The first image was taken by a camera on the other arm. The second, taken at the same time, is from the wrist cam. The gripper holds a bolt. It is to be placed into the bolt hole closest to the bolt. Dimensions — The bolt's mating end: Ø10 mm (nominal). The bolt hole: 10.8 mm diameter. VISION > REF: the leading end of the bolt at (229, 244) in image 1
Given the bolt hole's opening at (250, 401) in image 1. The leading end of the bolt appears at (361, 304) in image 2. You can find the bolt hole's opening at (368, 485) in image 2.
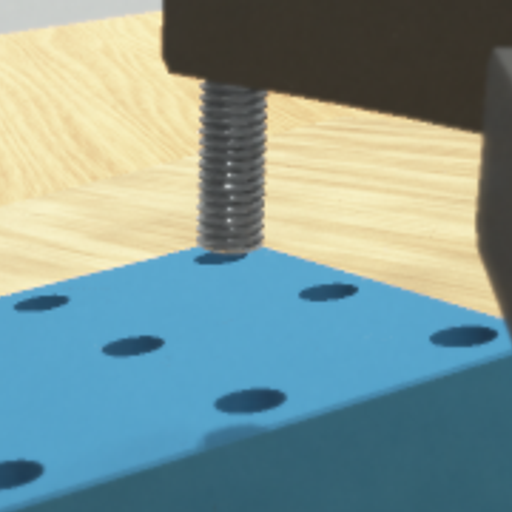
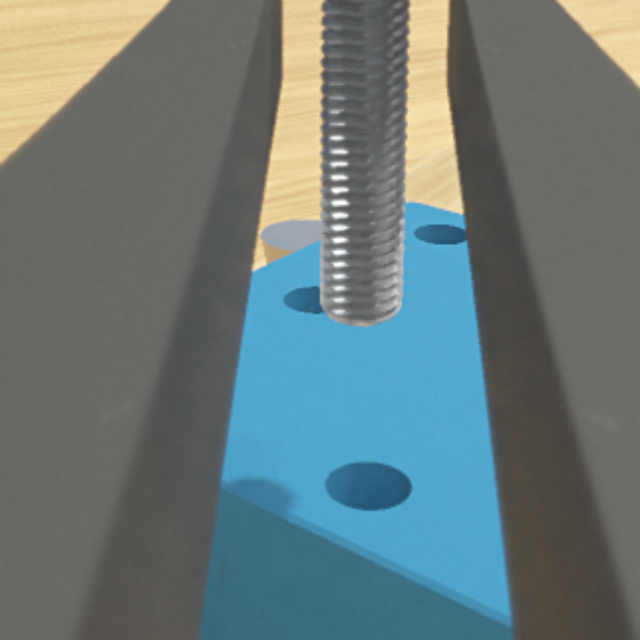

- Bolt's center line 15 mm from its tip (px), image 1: (232, 142)
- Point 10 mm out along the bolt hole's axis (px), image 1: (242, 336)
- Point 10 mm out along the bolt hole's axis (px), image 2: (370, 412)
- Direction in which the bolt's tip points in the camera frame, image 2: [-0.01, 0.92, 0.38]
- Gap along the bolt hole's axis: 24.4 mm
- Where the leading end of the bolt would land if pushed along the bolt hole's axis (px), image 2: (355, 487)
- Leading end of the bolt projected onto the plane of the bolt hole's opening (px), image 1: (249, 404)
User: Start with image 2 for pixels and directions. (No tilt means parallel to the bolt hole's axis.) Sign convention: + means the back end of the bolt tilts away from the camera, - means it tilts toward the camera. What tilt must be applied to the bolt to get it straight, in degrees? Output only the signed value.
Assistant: +9
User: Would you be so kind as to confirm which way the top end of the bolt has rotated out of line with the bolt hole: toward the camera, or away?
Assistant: Toward
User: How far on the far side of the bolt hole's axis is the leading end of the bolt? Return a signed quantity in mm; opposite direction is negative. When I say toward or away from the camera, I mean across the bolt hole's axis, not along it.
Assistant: -0.6
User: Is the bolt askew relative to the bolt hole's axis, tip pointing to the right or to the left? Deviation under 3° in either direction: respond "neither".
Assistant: neither
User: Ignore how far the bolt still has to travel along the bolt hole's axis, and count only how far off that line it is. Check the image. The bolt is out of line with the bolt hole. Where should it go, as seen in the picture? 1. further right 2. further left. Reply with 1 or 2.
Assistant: 1
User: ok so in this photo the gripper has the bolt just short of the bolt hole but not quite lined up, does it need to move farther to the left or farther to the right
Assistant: farther to the right
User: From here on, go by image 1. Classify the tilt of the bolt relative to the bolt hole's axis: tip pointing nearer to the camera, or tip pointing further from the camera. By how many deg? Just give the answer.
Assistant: 5° further
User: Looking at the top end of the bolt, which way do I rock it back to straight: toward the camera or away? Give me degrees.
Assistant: Away from the camera, 5°
